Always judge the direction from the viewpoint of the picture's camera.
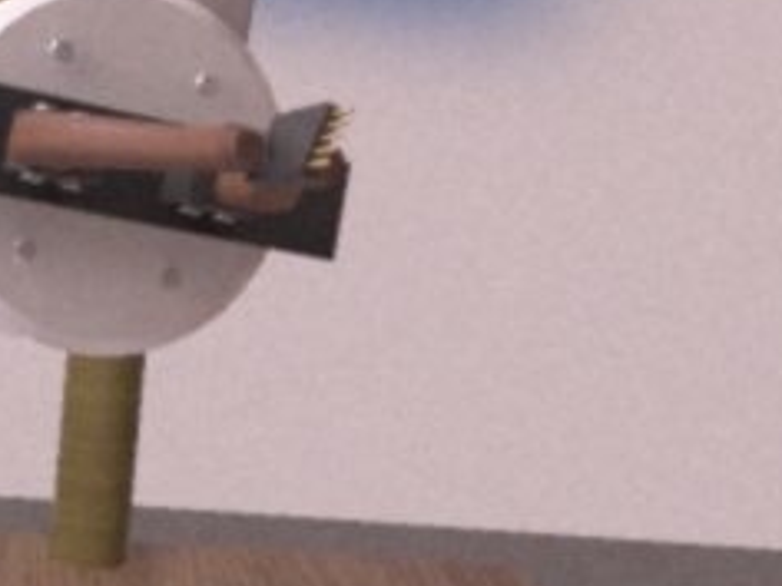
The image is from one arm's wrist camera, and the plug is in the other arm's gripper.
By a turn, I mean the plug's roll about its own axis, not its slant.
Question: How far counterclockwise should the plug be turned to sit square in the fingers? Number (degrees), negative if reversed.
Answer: 18.8
